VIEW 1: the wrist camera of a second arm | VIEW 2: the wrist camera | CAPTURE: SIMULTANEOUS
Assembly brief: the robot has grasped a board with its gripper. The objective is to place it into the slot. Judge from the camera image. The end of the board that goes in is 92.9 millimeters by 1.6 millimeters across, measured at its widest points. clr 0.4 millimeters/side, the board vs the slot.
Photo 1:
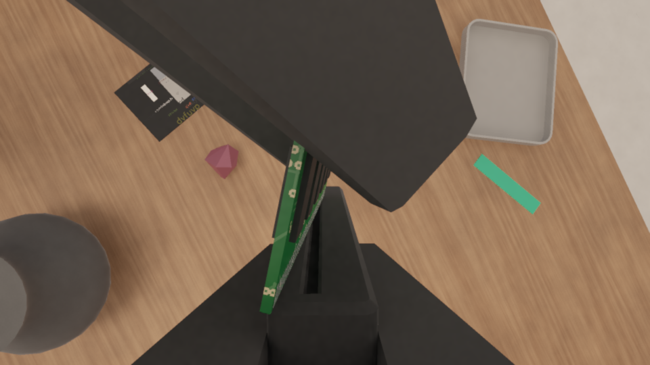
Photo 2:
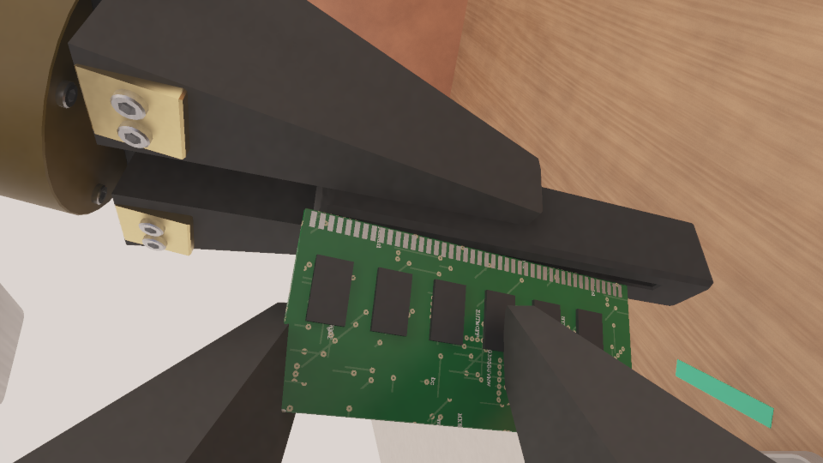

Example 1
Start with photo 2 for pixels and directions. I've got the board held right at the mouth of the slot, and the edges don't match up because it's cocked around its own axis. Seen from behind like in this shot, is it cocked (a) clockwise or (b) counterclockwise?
a

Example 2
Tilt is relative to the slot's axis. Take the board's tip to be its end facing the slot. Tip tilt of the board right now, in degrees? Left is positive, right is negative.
-7.0°

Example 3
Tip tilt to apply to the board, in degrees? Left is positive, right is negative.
+7.0°

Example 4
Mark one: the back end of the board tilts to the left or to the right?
left

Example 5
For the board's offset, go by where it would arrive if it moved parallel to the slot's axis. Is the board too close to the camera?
Yes.

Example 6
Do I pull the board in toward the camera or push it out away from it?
Push it out away from the camera, 7 mm.

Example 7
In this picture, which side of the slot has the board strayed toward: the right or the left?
It has strayed toward the left.

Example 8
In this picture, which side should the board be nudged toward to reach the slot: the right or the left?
It should be nudged toward the right.

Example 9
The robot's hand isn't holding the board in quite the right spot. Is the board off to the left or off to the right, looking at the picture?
It's off to the left.

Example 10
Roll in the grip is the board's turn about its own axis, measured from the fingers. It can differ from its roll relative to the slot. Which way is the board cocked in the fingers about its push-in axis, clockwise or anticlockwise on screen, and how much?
clockwise, 23.5°

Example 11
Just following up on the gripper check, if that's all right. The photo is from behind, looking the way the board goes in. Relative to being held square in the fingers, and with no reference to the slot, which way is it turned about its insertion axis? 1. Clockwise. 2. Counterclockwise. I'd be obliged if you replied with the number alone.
1

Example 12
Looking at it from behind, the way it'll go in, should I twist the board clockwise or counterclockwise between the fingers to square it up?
counterclockwise

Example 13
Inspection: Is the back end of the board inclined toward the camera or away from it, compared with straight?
The back end is inclined 9.9° away from the camera.

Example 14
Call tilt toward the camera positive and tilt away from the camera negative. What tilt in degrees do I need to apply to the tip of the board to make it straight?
-9.9°
